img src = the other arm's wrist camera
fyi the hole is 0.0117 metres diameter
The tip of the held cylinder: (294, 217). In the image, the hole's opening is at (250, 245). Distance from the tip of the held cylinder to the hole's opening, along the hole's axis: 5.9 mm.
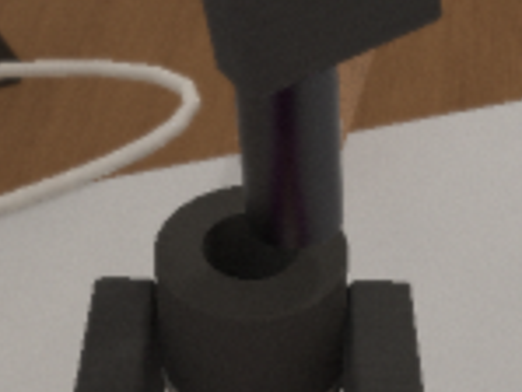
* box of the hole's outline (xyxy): [202, 213, 299, 280]
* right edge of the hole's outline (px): (299, 245)

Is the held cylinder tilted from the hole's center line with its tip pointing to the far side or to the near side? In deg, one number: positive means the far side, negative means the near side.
-5
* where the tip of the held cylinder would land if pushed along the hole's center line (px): (294, 255)

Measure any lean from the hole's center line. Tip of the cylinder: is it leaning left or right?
Right.

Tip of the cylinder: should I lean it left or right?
Left.

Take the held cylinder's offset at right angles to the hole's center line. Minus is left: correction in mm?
-5 mm

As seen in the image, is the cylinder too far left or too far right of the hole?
Too far right

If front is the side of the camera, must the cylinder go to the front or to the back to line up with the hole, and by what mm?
To the back, 2 mm.
